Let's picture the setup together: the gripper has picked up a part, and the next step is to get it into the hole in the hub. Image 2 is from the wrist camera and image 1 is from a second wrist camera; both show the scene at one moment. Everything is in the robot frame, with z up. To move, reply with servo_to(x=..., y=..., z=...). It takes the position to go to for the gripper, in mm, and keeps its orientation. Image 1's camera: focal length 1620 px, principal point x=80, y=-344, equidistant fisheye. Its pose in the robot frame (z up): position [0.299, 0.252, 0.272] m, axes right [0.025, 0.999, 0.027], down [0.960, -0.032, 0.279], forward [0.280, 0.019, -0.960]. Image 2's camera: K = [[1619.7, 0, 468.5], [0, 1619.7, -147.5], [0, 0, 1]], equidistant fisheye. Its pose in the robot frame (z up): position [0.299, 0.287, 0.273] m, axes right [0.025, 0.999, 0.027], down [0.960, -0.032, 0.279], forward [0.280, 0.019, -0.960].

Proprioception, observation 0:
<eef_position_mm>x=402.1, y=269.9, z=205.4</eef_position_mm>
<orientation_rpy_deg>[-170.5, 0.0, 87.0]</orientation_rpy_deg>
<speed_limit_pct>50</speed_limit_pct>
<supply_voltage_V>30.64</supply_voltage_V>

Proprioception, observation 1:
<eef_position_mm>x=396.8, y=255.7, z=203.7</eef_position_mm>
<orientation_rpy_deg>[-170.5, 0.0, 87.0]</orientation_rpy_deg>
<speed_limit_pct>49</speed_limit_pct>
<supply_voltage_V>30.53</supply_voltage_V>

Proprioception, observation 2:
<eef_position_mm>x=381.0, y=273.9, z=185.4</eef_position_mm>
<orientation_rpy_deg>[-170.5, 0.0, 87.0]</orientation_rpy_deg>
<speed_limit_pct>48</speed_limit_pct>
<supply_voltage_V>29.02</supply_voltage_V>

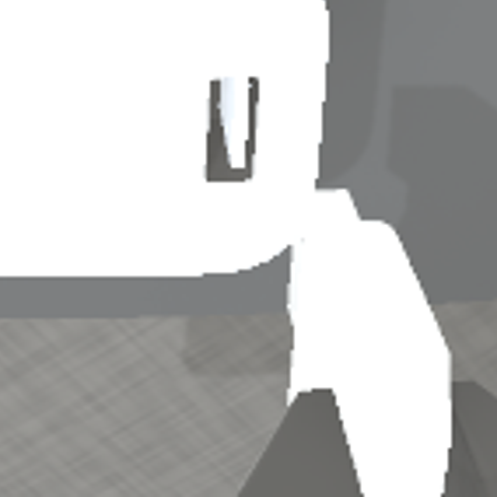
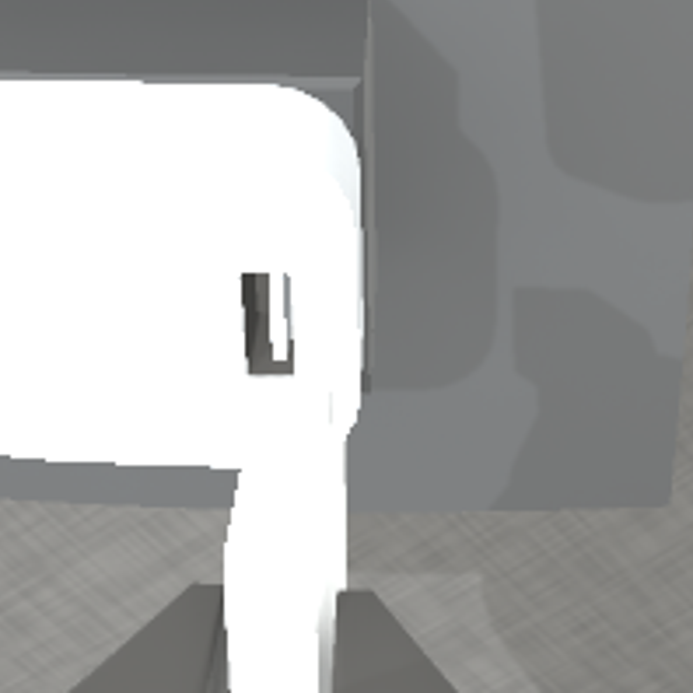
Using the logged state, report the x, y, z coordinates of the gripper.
x=381.0, y=273.9, z=185.4
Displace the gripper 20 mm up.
servo_to(x=381.0, y=273.9, z=205.4)
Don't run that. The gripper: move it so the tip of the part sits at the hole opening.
servo_to(x=381.8, y=268.7, z=164.2)
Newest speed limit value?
48%
